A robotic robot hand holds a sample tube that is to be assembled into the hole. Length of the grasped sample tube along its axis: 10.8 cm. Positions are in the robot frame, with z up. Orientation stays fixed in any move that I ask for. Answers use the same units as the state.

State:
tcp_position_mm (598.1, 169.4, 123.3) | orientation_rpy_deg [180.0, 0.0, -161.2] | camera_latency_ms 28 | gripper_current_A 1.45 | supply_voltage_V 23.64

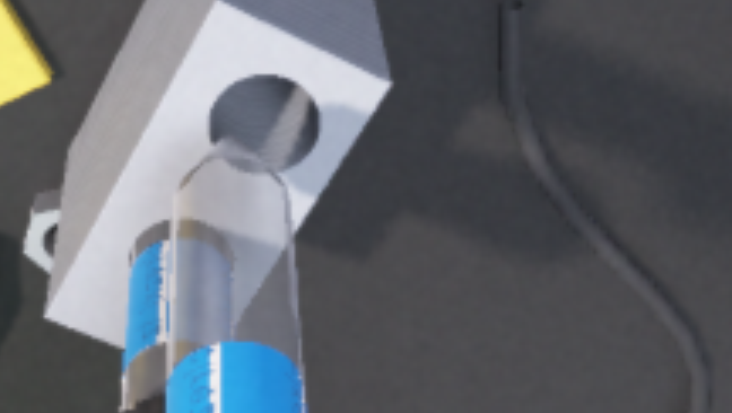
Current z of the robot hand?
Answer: 123.3 mm
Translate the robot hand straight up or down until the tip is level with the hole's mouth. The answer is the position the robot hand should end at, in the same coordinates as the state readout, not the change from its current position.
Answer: (598.1, 169.4, 114.0)
